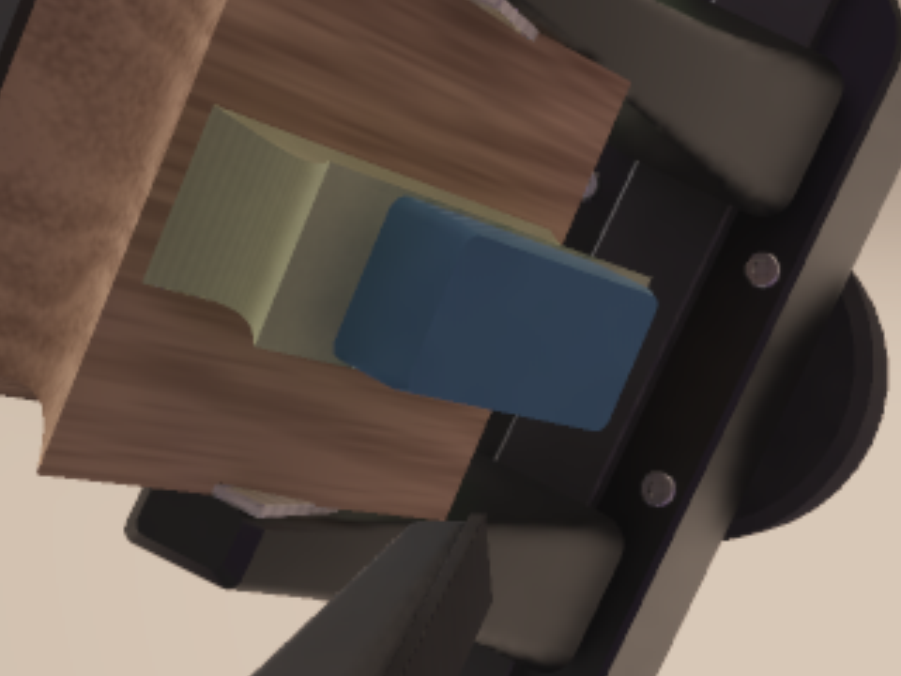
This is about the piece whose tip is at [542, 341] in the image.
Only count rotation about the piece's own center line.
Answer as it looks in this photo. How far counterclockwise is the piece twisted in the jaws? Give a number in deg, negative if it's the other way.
+4
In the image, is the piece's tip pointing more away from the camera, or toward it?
Toward
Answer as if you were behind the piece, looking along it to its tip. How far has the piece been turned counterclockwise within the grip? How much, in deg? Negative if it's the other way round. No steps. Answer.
-4
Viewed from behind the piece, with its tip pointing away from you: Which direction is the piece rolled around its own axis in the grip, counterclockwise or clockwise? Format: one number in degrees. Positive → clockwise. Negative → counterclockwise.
+4
